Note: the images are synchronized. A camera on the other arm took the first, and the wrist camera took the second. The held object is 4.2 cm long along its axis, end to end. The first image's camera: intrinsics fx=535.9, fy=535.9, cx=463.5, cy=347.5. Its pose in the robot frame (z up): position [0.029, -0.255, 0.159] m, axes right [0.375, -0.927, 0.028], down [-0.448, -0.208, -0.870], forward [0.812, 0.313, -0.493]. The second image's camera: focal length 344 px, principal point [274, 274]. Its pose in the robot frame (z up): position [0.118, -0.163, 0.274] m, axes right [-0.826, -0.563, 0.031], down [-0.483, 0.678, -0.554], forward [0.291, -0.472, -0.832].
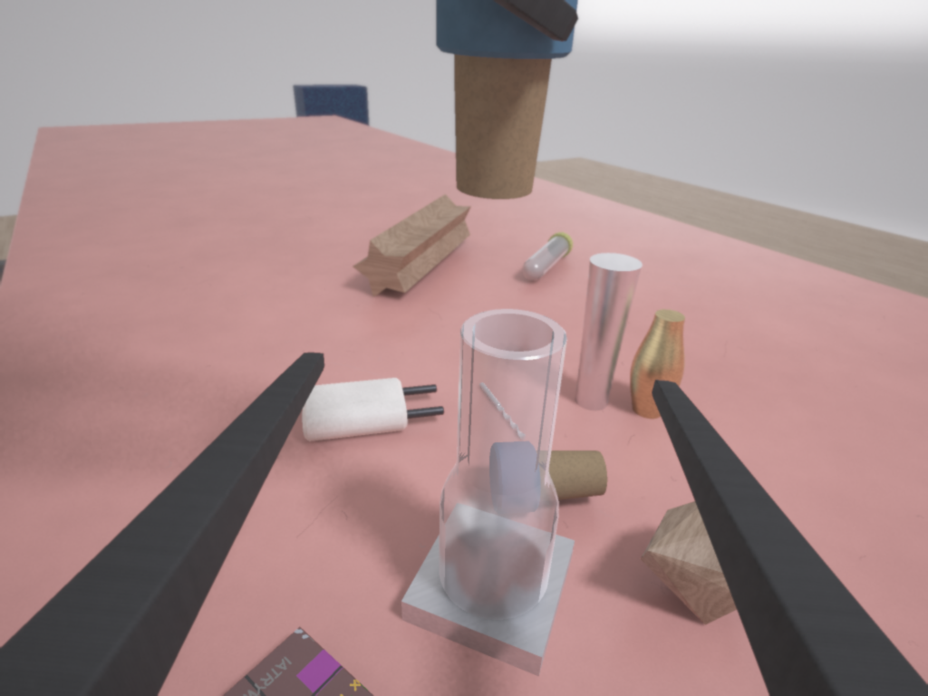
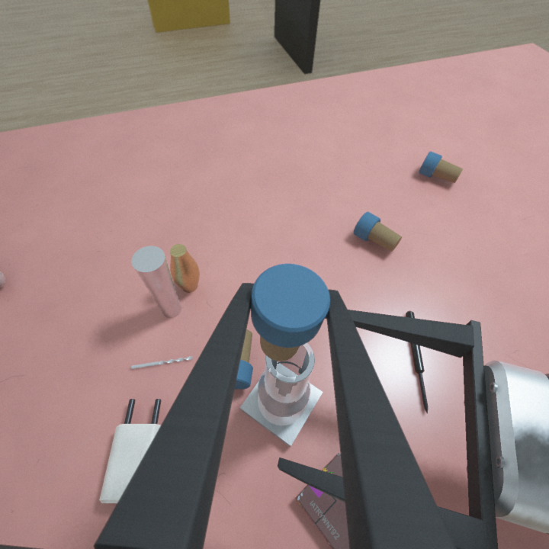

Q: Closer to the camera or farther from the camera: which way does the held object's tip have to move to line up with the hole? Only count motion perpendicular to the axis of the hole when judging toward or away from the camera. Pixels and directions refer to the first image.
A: Closer
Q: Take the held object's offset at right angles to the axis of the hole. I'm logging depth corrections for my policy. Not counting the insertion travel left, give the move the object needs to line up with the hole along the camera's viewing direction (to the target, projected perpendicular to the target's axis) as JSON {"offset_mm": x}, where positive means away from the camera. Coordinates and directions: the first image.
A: {"offset_mm": -5.3}
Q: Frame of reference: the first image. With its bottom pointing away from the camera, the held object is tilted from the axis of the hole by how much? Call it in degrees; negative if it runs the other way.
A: 2.9
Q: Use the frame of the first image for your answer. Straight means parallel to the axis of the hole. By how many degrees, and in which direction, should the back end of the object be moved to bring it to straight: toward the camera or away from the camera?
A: 2.9°, away from the camera
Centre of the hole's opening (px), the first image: [513, 331]
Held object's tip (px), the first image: [494, 187]
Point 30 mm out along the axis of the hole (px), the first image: [523, 210]
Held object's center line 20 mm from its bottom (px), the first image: [500, 90]
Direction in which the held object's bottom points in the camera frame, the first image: [-0.04, 0.84, 0.54]
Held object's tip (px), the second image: [279, 342]
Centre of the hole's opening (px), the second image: [290, 358]
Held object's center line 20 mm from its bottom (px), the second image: [284, 322]
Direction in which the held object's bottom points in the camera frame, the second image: [-0.08, 0.55, 0.83]
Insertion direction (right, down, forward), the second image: [-0.03, 0.55, 0.83]
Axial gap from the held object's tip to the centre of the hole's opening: 33.4 mm
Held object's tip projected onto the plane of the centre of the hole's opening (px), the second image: [276, 367]
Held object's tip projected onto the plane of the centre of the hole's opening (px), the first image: [486, 319]
